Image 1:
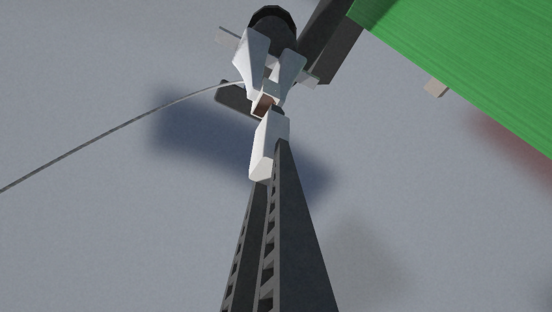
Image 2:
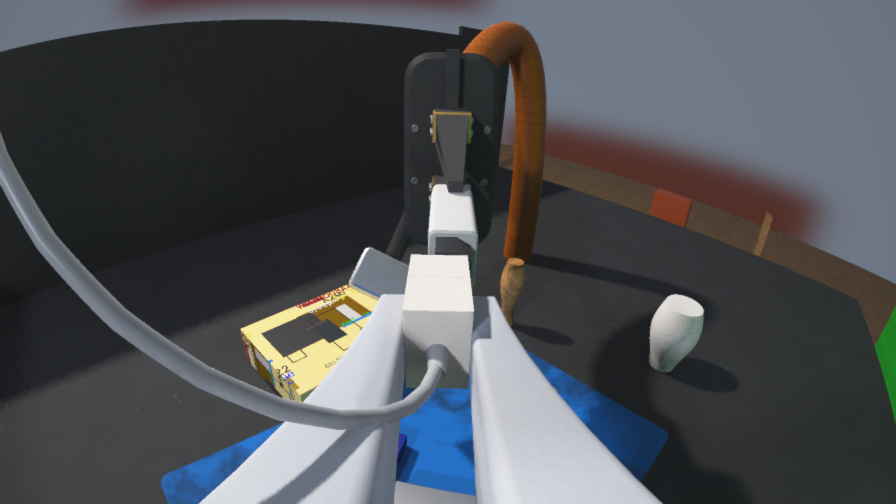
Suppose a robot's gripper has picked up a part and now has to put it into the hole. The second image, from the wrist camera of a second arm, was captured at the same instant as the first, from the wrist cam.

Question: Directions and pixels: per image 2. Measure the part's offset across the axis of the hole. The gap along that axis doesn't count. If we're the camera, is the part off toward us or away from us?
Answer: away from us

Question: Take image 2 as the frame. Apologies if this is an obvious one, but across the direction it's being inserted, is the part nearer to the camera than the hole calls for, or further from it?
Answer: further

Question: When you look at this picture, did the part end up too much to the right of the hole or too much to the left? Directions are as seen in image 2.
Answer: right

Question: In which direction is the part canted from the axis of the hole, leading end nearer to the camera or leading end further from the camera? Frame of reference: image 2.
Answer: Further

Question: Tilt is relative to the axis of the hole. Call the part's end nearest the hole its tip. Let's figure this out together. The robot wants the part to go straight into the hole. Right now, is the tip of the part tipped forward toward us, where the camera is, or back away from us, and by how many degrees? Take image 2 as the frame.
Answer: Back away from us, 5 degrees.
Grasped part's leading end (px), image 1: (273, 116)
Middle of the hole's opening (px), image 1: (264, 107)
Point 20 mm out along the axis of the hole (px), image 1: (263, 122)
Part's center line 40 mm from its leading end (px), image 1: (268, 159)
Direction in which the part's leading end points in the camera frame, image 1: [0.05, -0.70, 0.71]
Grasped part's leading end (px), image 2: (452, 278)
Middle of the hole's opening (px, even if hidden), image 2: (438, 291)
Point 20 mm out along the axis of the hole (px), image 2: (439, 256)
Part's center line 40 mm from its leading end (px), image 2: (451, 218)
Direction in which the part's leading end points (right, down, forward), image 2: [0.00, 0.51, -0.86]
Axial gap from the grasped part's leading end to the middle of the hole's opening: 17.5 mm
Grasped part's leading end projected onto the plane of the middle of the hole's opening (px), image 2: (453, 311)
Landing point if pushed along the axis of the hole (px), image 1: (273, 102)

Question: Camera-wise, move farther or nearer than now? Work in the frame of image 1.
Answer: Farther
